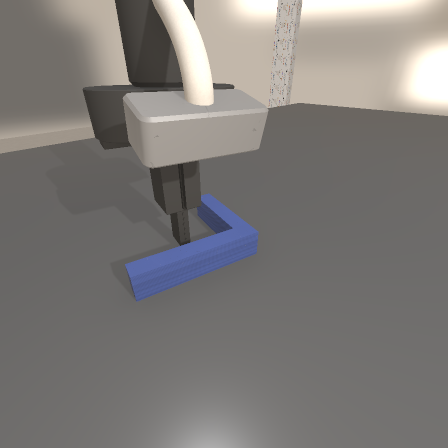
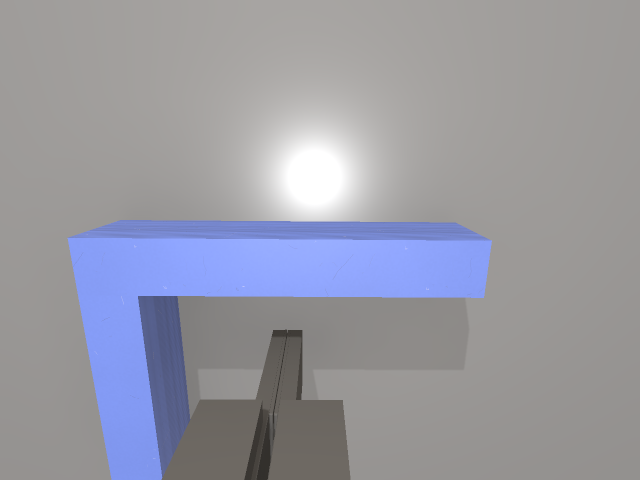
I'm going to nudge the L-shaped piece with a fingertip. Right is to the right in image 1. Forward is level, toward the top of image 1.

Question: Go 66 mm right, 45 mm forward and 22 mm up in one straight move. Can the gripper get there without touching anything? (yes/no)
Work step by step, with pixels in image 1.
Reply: Path of the gripper's tip: (181, 240) to (246, 200)
Height above the table: 8 mm to 30 mm
After 38 mm, a finger hits the L-shaped piece at (211, 209).
Answer: no
